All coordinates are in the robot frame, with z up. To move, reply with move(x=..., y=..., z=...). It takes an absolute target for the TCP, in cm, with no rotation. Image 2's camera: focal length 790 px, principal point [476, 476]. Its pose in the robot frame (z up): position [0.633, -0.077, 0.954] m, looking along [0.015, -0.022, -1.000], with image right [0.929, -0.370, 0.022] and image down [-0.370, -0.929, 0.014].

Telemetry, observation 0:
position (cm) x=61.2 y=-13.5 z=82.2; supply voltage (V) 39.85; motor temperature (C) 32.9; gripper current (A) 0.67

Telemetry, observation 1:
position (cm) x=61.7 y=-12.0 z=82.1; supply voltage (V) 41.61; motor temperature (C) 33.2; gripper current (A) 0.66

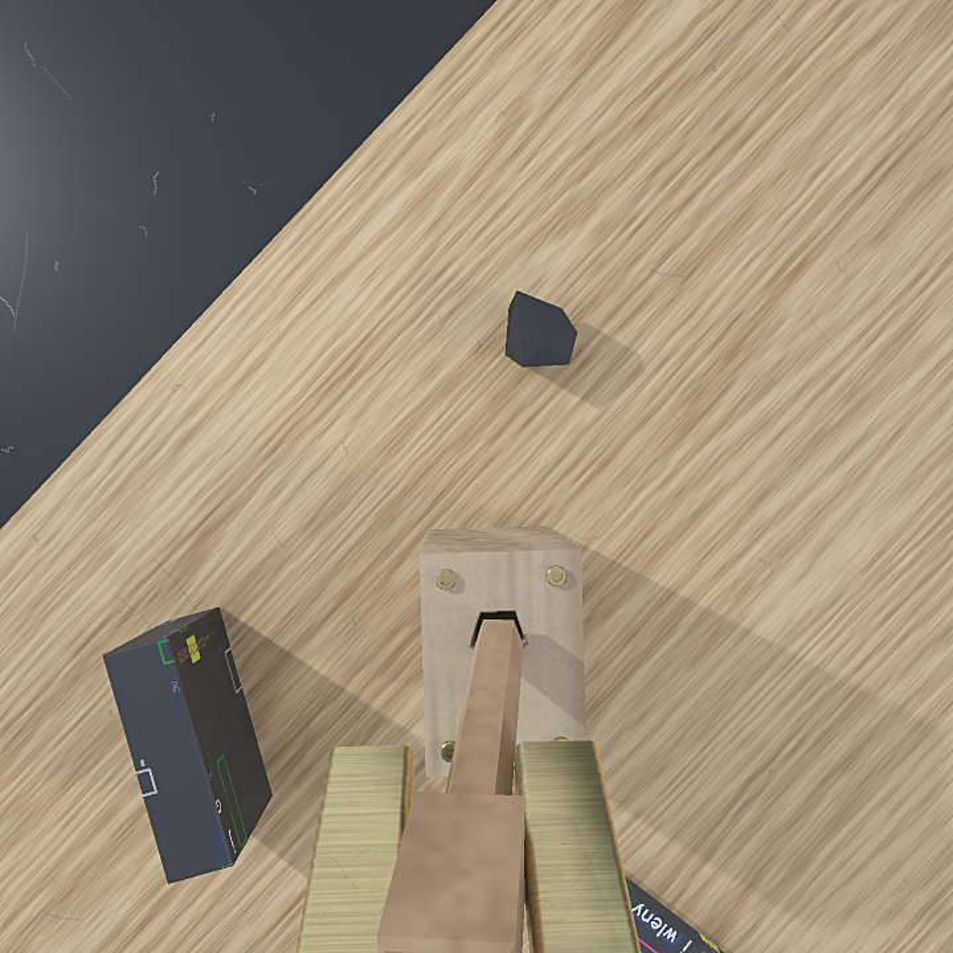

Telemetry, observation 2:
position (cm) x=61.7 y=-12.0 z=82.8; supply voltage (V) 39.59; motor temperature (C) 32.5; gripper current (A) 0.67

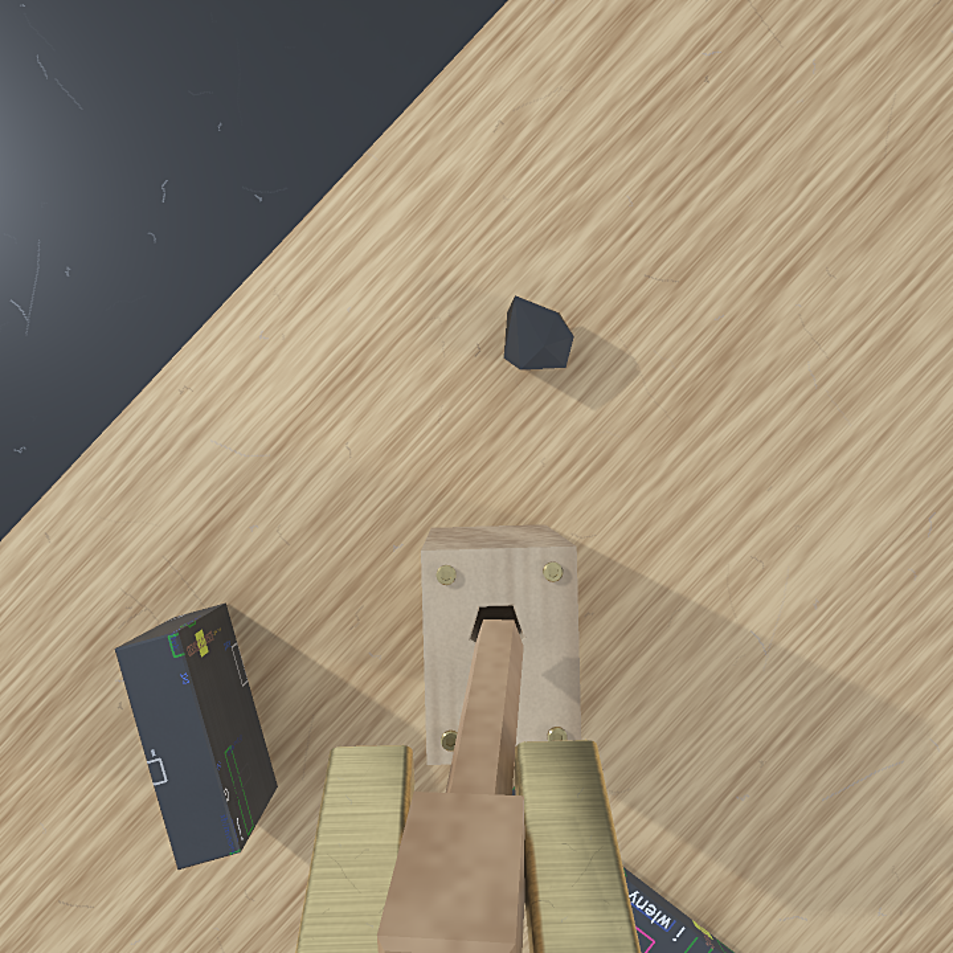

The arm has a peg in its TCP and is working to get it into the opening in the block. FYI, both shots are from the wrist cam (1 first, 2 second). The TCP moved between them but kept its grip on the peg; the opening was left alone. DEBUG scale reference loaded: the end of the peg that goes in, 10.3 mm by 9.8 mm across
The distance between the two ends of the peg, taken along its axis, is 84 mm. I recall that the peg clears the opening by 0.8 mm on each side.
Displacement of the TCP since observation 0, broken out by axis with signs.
x=0.5 y=1.5 z=0.6
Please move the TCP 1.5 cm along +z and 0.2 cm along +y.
move(x=61.7, y=-11.8, z=84.3)
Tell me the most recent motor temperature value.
32.5 C
